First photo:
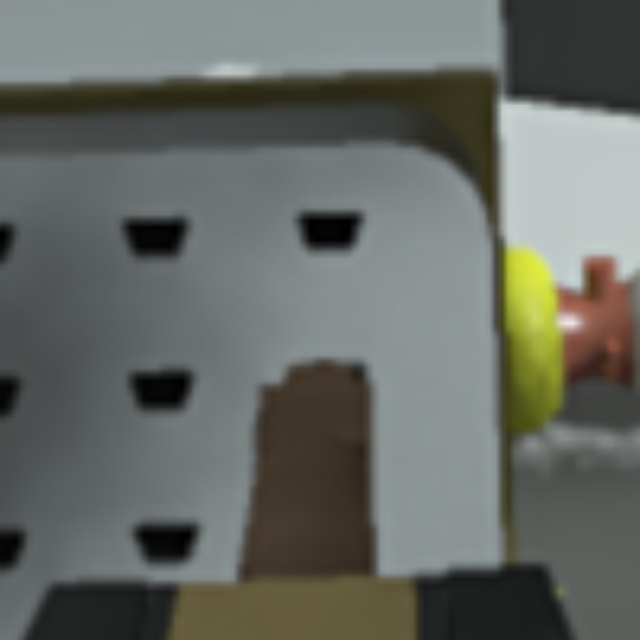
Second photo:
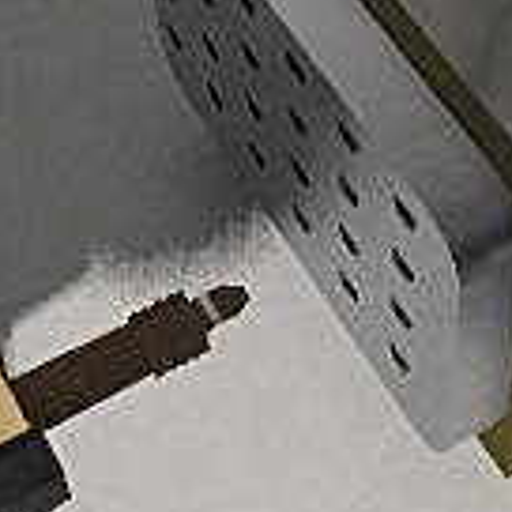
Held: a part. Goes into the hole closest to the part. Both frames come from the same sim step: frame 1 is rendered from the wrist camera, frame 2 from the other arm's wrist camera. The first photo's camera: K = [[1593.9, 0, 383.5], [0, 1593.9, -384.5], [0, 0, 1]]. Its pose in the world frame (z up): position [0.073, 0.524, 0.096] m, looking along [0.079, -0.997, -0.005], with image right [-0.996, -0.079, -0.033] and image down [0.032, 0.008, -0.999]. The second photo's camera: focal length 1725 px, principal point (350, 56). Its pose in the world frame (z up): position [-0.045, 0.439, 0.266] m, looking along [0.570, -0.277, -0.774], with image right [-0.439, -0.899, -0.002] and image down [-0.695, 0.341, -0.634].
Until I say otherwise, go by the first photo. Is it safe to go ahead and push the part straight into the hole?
Yes. It's lined up and straight, so push it straight in.
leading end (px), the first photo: (321, 367)
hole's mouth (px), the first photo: (330, 232)
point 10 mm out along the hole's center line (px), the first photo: (327, 272)
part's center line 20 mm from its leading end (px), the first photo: (312, 499)
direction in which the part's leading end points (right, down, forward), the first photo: [-0.01, 0.00, 1.00]
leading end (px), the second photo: (247, 294)
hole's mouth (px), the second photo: (404, 214)
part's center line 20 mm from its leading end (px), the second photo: (133, 352)
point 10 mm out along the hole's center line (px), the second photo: (352, 241)
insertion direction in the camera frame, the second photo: [0.86, -0.40, 0.33]
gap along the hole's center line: 29.3 mm
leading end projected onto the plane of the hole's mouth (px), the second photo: (404, 214)
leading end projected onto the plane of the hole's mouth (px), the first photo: (330, 232)
